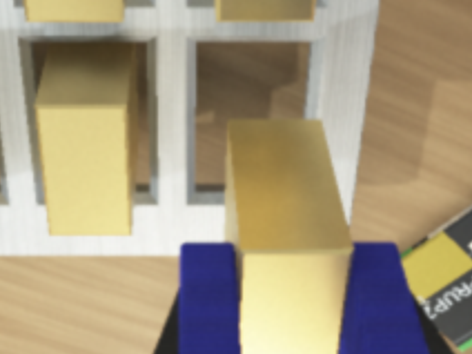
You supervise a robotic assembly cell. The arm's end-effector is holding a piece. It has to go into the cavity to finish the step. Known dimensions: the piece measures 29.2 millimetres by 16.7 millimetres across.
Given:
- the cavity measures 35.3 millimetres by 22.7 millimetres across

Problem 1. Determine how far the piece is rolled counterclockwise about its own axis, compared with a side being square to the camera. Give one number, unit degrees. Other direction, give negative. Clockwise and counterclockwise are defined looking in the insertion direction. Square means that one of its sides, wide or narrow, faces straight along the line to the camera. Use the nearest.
-10

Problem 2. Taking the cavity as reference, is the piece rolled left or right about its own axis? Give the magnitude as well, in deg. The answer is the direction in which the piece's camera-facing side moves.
0°

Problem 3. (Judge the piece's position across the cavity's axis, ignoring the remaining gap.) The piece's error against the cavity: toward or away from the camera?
Away

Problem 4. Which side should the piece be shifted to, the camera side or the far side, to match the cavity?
The camera side, 1.3 mm.
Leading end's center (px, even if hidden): (269, 186)
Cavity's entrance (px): (250, 126)
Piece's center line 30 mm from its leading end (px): (284, 286)
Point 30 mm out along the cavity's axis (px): (260, 209)
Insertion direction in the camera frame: [0.00, -0.62, 0.78]
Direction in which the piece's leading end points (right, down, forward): [-0.01, -0.62, 0.78]
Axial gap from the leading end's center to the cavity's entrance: 21.1 mm
